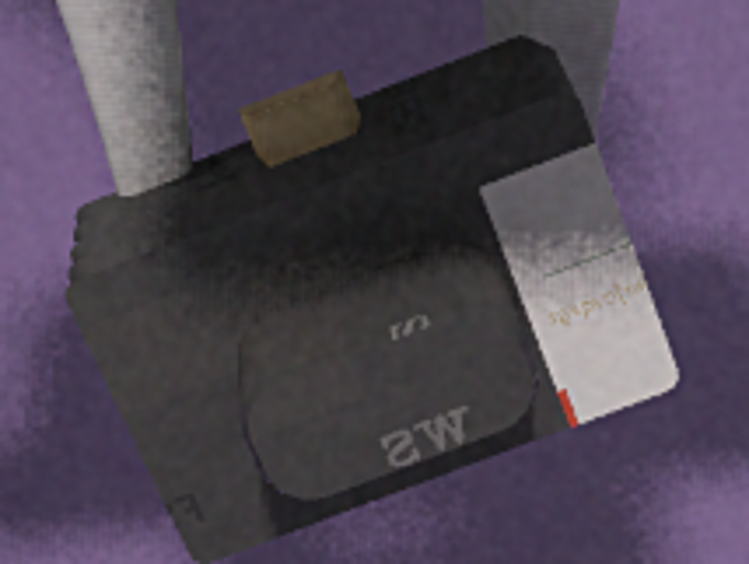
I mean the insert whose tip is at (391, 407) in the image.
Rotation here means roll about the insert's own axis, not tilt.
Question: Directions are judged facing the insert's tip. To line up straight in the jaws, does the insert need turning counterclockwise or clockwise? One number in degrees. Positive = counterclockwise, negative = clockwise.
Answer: -17

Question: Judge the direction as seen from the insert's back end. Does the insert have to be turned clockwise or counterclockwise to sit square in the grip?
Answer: Counterclockwise

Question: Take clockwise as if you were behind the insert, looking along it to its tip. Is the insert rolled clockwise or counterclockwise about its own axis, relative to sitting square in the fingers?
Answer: Clockwise

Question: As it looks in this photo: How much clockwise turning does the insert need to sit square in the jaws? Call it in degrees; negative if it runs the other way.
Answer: 17
